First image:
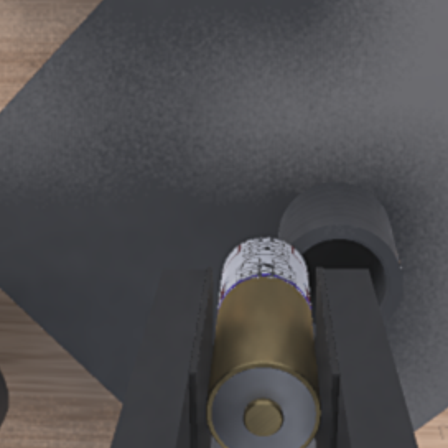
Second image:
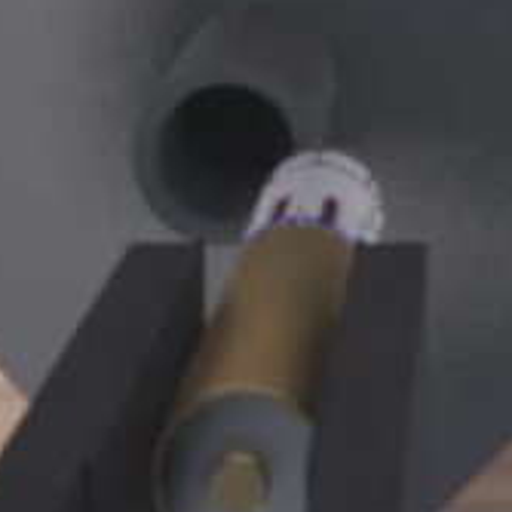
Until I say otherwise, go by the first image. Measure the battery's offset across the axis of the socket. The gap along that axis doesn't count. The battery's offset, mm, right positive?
-12.6 mm

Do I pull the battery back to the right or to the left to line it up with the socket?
right

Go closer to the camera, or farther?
Farther.

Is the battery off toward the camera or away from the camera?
toward the camera

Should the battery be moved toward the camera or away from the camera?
away from the camera

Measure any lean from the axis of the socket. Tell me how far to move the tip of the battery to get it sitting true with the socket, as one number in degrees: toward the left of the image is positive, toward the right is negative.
-2°

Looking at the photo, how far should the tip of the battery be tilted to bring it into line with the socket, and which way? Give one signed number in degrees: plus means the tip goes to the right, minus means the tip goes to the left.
2°
